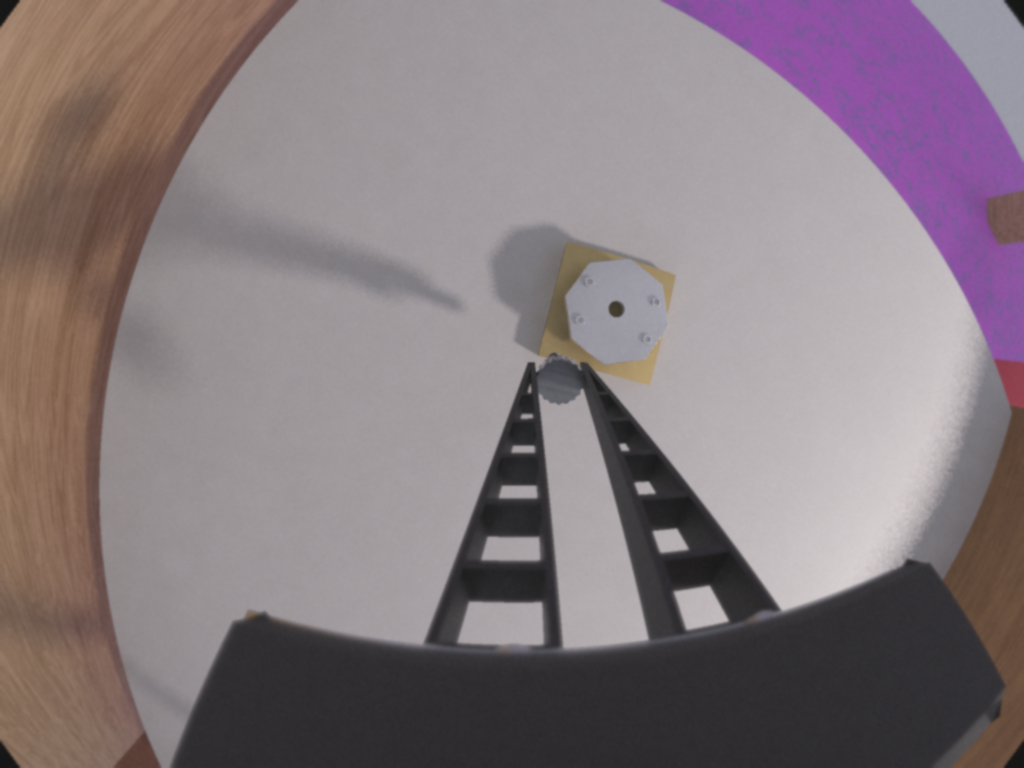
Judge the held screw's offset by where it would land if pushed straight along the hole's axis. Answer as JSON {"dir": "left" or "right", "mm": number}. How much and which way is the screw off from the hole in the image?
{"dir": "left", "mm": 31.5}
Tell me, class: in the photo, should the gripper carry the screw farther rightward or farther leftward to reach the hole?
It should carry it farther rightward.
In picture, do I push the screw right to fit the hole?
Yes
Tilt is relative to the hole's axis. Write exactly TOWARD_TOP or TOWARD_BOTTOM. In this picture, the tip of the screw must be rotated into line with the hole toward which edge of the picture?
TOWARD_BOTTOM
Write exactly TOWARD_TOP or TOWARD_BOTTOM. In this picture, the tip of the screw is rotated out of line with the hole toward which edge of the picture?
TOWARD_TOP
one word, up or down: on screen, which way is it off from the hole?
down
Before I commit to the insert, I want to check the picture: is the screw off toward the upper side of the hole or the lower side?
It's off toward the lower side in the picture.
